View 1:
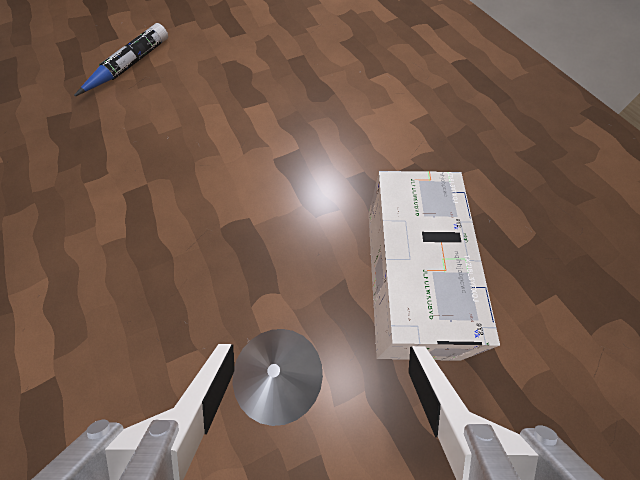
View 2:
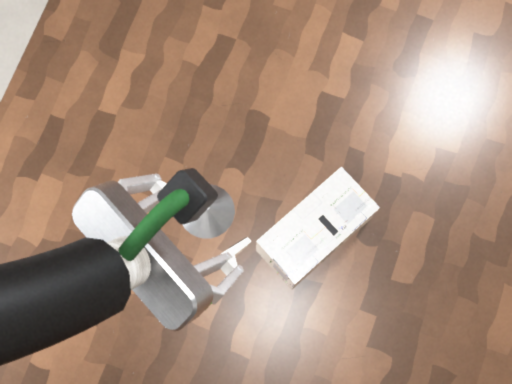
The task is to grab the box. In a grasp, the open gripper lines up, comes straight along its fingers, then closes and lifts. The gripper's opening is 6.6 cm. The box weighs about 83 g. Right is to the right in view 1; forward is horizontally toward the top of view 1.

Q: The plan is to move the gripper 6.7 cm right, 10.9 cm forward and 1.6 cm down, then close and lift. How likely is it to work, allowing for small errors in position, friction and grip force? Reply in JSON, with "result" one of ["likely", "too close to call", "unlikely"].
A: {"result": "unlikely"}
